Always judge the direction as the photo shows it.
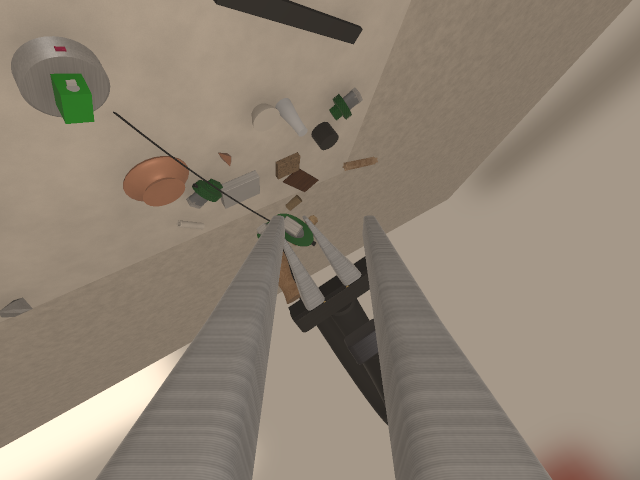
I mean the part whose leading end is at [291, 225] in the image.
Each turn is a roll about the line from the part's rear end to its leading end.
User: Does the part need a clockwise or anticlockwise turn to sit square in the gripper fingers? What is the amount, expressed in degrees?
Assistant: Clockwise, 23.0°
